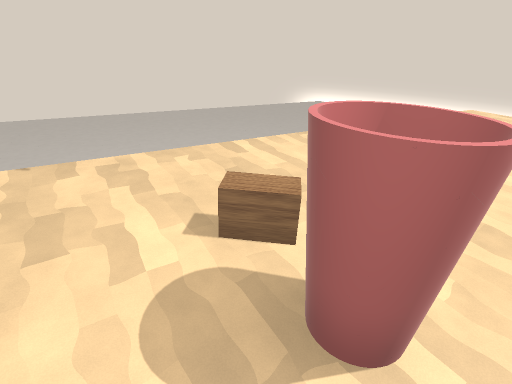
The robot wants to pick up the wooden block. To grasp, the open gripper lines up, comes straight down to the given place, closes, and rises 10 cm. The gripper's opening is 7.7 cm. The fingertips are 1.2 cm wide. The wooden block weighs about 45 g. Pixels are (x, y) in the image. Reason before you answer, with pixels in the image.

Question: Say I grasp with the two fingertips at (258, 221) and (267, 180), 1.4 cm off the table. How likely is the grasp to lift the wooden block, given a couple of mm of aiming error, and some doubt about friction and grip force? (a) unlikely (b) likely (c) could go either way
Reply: Way in: a finger hits the wooden block at (268, 191).
Answer: a
